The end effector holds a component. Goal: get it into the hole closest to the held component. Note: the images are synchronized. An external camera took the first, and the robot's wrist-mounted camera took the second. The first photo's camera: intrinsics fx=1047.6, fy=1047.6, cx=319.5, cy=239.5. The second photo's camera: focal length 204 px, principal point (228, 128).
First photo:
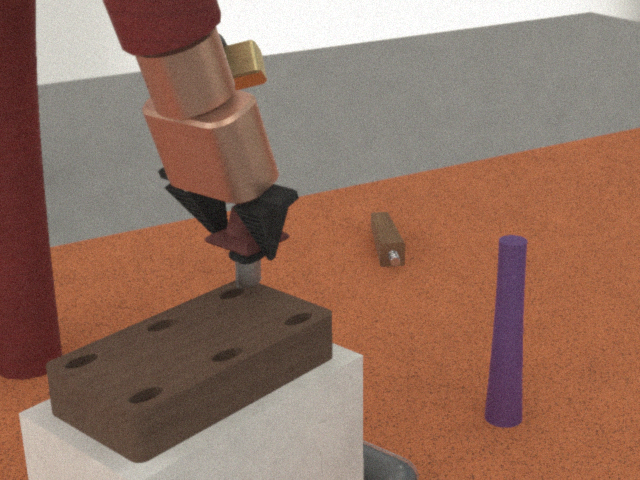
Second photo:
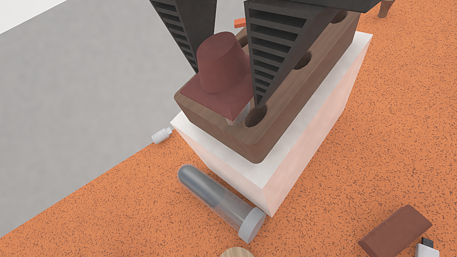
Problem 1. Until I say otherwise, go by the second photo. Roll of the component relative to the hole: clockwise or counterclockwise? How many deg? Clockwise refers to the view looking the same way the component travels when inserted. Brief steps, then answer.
Across its tip, its midline runs from (230, 125) to (247, 103)
Matched to the hole, that would run from (230, 124) to (248, 103)
So it's rolled about 2° counterclockwise
Final answer: counterclockwise, 2 degrees
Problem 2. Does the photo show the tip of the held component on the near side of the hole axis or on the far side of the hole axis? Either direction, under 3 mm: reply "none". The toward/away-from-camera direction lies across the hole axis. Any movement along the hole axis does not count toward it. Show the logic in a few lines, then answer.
The second photo: tip at (239, 114), hole at (255, 114)
The first photo: tip at (248, 283), hole at (233, 292)
Let g be the gap along the axis, d the offset away from the second photo's camera, and s the offset to the right in the second photo
s ≈ -9.9 mm
In the second photo it looks 2.6 mm out along the axis: 0.59 g + 0.81 d + 0.05 s = 2.6
In the first photo it looks 5.0 mm out along the axis: 0.91 g - 0.42 d - 0.01 s = 5.0
Solving: g = 5.4 mm, d = -0.1 mm
Final answer: none
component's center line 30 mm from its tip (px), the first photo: (247, 238)
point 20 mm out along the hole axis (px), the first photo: (231, 262)
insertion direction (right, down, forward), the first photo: [0.02, 0.93, 0.38]
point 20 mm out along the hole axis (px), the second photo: (251, 94)
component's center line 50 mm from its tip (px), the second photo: (215, 45)
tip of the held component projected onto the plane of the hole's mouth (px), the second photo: (240, 119)
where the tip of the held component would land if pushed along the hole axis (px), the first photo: (249, 291)
